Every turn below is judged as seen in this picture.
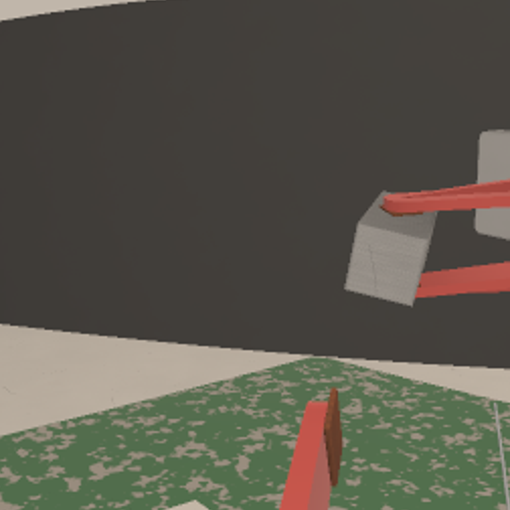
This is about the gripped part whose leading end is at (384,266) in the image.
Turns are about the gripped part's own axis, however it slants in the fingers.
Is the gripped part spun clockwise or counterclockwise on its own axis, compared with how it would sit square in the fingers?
clockwise
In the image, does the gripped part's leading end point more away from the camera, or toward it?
toward
